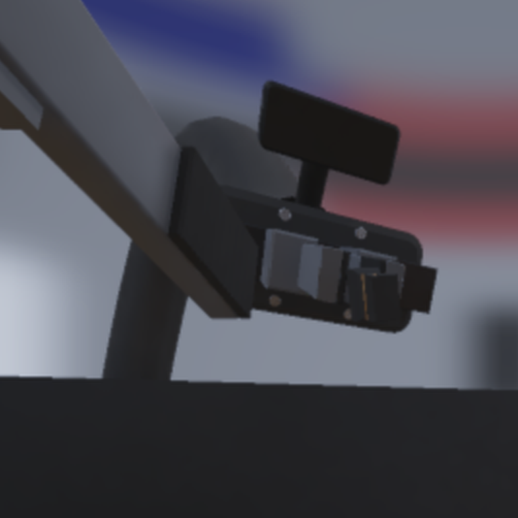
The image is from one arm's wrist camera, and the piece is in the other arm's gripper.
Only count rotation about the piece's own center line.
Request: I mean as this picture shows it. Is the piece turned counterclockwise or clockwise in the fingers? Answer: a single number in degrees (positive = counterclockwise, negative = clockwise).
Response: 14
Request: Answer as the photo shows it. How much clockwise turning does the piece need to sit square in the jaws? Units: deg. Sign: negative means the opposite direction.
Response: 14
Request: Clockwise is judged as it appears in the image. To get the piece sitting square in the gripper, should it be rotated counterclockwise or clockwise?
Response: clockwise
